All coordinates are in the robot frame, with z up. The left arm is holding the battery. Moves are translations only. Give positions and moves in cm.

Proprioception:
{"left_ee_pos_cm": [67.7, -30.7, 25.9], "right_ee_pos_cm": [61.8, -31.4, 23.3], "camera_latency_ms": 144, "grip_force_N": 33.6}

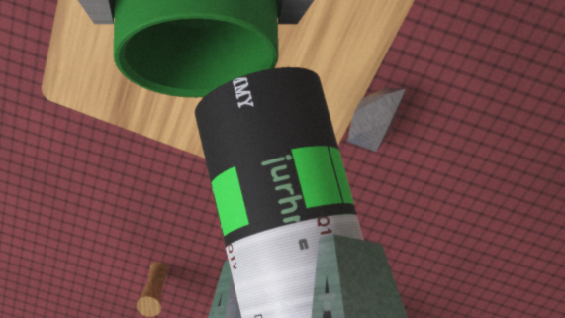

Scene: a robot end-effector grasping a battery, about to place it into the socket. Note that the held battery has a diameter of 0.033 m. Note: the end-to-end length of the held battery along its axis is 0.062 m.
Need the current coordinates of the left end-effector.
[67.7, -30.7, 25.9]

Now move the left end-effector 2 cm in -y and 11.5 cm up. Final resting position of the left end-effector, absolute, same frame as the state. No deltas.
[67.7, -32.7, 37.4]
